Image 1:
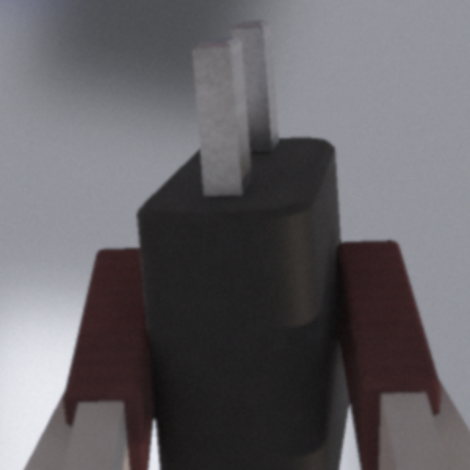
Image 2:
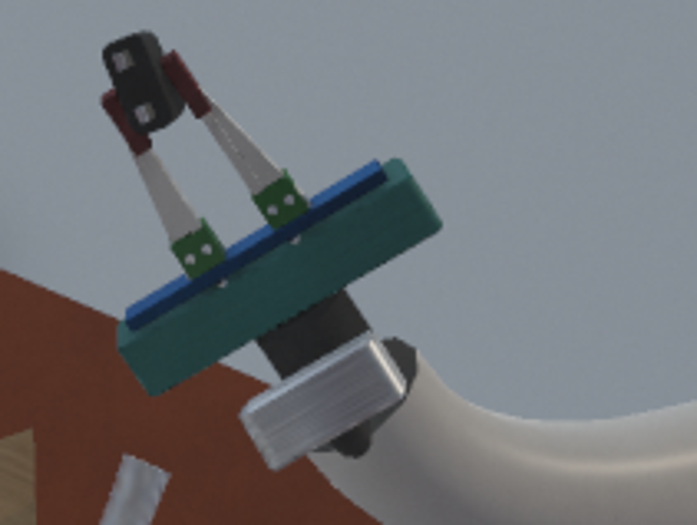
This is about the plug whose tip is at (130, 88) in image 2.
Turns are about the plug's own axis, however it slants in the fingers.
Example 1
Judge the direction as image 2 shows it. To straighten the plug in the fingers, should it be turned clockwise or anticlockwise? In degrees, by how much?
10° anticlockwise
